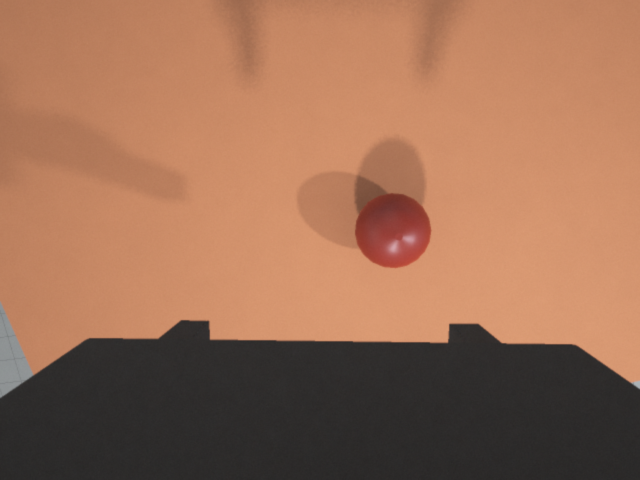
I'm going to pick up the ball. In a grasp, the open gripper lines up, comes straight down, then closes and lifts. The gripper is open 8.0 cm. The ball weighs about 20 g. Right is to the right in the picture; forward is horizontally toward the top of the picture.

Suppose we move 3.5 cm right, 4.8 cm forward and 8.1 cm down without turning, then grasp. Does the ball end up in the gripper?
No

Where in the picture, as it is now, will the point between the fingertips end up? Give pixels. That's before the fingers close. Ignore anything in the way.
(396, 185)
